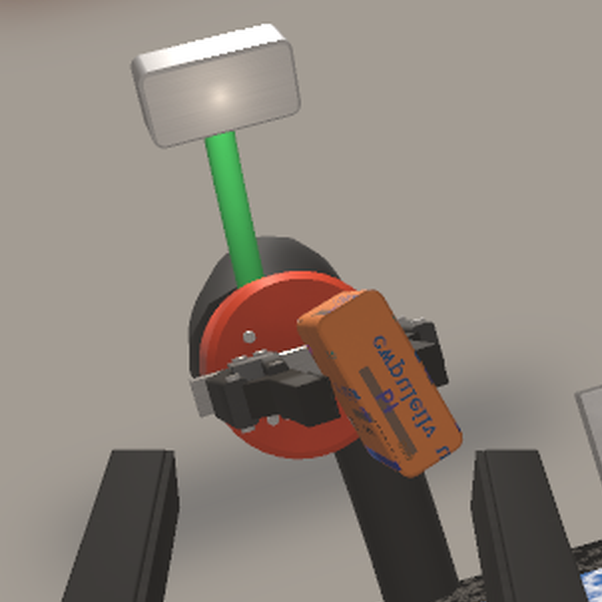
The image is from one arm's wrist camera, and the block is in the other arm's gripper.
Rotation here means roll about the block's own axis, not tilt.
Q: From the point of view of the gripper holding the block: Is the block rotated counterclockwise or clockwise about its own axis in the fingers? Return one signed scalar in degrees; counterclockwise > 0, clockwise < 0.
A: -15
